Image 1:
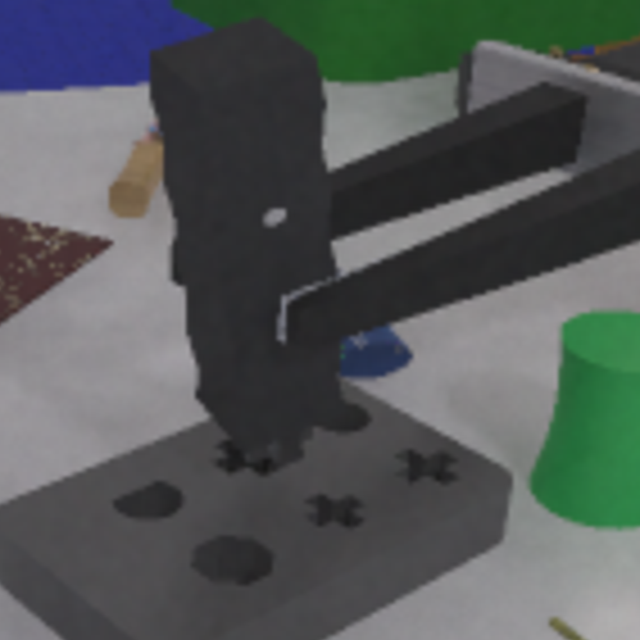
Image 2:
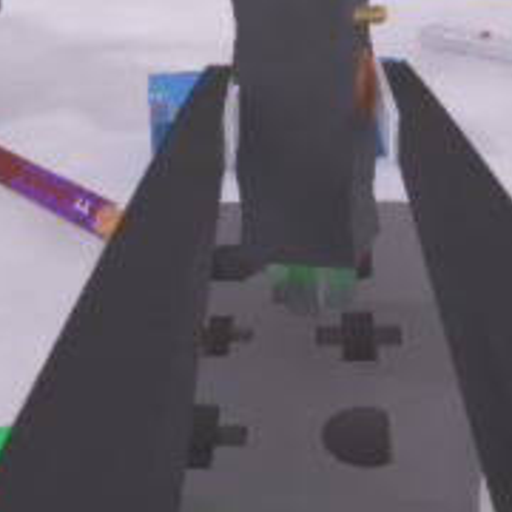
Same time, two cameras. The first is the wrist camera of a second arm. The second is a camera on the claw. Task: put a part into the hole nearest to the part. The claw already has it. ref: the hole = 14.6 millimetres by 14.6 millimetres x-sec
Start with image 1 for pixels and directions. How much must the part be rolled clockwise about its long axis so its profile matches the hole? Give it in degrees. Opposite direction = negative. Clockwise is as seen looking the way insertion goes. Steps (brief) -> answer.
Across its bottom, its midline runs from (244, 457) to (305, 432)
Matched to the hole, that would run from (248, 461) to (300, 428)
So it's rolled about 14° clockwise
Final answer: -14
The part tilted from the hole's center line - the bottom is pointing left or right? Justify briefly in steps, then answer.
Bottom at (274, 444)
50 mm back along its center line: (249, 214)
If it were straight, that would be at (289, 192)
The difference has a component of 38.6 px left
At about 5.98 px/mm, that's 38.6 / 5.98 = 6.5 mm
Its back end leans asin(6.5 / 50) = 7° that way, so its bottom points right
Final answer: Right
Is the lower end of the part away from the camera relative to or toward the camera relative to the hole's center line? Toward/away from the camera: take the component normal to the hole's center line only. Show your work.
Image 1: bottom at (274, 444), hole at (248, 456)
Image 2: bottom at (314, 301), hole at (358, 335)
Let g be the gap along the axis, d the offset away from image 1's camera, and s the offset to the right in image 1
s ≈ 4.9 mm
In image 1 it looks 2.3 mm out along the axis: 0.85 g + 0.53 d - 0.01 s = 2.3
In image 2 it looks 5.2 mm out along the axis: 0.84 g - 0.36 d - 0.41 s = 5.2
Solving: g = 6.2 mm, d = -5.5 mm
Final answer: Toward
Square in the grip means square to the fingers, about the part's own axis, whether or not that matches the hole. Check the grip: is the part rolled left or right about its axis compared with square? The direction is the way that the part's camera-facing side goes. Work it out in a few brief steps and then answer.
Across its bottom, its midline runs from (244, 457) to (305, 432)
Square in the fingers, that would run from (249, 462) to (299, 427)
So it's rolled about 16° left
Final answer: Left
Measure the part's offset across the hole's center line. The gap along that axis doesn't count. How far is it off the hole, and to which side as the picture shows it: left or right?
4.9 mm to the right
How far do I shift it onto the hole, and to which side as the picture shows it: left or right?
4.9 mm to the left
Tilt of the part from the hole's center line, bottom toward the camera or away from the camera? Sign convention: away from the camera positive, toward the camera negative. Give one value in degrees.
9
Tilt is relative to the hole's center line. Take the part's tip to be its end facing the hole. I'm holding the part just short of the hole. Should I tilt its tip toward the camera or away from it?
Toward the camera.
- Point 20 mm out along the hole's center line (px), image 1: (252, 365)
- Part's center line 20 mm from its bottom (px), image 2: (310, 184)
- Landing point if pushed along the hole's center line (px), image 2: (315, 334)
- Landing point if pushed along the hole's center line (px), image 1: (273, 472)
